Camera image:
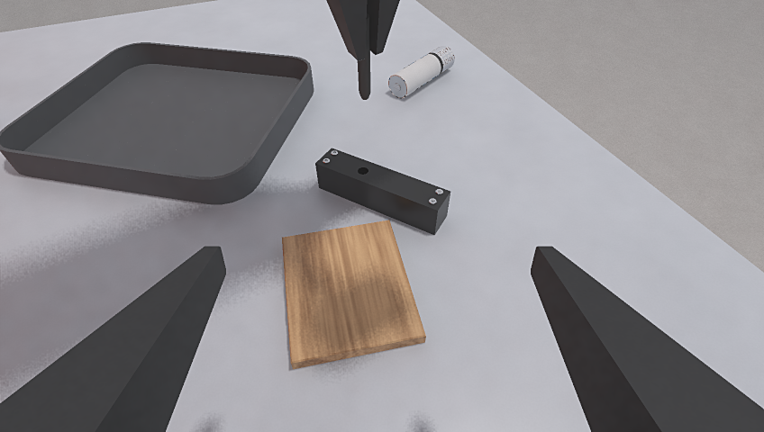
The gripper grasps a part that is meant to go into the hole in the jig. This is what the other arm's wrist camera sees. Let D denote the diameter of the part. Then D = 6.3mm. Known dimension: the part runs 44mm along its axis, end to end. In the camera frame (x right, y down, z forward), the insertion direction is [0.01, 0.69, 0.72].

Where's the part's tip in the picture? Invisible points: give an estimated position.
(365, 97)
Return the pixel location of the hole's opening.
(363, 170)
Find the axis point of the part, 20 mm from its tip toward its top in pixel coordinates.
(363, 64)
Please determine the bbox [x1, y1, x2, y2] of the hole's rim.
[357, 167, 368, 174]
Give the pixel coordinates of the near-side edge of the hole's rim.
(363, 174)
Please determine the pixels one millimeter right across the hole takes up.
1.6
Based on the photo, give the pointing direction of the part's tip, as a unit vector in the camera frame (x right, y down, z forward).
[0.00, 0.60, 0.80]
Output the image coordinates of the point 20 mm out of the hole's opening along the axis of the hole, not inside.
(361, 145)
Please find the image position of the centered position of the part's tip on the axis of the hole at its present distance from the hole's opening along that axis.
(359, 93)
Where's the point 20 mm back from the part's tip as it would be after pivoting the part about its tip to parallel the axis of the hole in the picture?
(363, 61)
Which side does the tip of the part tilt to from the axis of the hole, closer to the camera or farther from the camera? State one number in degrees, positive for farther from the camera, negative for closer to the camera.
7
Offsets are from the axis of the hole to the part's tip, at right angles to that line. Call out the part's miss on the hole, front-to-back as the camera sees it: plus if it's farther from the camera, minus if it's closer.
-4.6 mm
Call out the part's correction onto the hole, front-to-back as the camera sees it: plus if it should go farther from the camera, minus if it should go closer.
+4.6 mm
